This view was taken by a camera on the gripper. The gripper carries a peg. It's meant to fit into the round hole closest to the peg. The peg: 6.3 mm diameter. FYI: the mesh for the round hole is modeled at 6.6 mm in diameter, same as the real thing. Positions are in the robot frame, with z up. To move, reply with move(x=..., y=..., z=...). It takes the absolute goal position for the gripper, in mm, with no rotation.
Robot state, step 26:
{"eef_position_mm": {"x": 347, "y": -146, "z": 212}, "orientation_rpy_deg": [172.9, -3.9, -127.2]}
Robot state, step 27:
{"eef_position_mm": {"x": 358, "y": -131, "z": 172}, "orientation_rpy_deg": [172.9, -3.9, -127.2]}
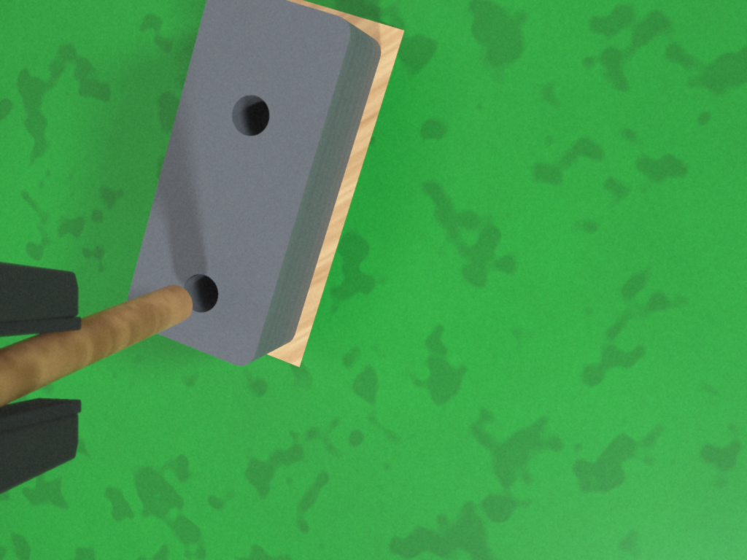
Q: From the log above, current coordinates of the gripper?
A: {"x": 358, "y": -131, "z": 172}
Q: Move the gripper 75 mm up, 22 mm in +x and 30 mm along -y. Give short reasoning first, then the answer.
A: Now at {"x": 358, "y": -131, "z": 172}
Move by {"x": 22, "y": -30, "z": 75}
x: 358 + 22 = 380
y: -131 - 30 = -161
z: 172 + 75 = 247
=> move(x=380, y=-161, z=247)
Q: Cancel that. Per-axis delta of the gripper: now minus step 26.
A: {"x": 11, "y": 15, "z": -40}
